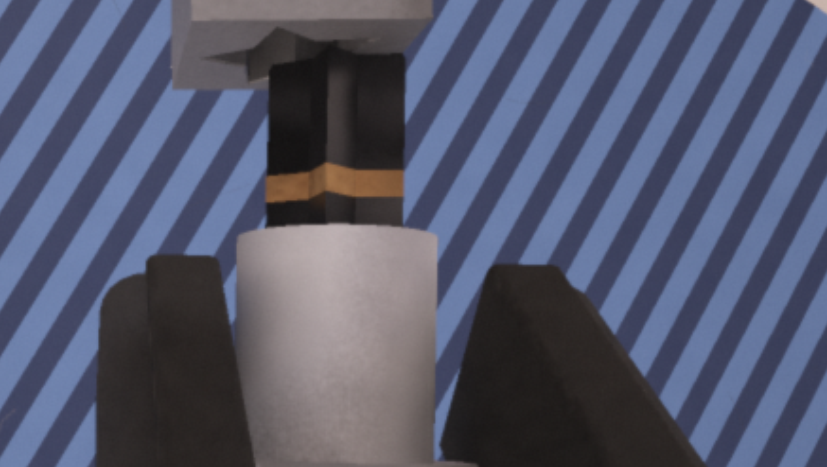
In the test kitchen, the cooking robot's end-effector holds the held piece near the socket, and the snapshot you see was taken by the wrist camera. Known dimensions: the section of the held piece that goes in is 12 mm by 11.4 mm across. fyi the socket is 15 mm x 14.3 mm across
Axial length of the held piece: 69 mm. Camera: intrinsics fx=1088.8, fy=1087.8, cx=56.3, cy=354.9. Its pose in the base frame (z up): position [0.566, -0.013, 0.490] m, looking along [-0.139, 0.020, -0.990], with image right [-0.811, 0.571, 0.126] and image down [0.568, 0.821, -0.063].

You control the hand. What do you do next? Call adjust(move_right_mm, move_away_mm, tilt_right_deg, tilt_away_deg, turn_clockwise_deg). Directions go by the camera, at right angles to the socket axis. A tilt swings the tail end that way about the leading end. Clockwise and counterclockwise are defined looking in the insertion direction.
adjust(-4.3, -2.1, 2, 0, 3)

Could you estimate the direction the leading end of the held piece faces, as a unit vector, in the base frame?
[-0.60, -0.80, 0.02]

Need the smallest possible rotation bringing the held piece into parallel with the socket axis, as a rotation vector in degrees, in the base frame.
[1, -1, 2]

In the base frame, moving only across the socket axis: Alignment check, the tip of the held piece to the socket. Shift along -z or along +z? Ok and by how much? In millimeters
+z, 0.4 mm
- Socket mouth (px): x=289, y=57
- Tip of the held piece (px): x=339, y=65
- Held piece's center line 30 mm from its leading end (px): x=332, y=394
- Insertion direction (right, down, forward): [0.00, -1.00, 0.06]
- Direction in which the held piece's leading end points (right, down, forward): [0.03, -1.00, 0.04]
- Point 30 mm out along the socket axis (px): x=294, y=390
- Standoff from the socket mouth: 0.4 mm
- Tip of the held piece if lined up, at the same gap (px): x=289, y=61
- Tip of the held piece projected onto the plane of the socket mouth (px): x=338, y=61
